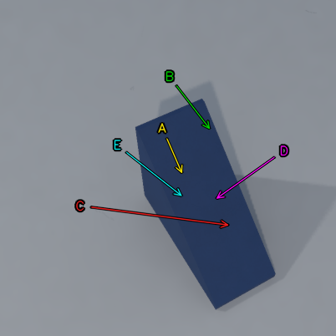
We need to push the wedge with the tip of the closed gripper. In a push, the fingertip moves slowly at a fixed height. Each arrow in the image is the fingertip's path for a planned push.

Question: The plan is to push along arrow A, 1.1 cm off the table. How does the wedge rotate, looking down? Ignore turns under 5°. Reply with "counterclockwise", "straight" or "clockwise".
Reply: straight
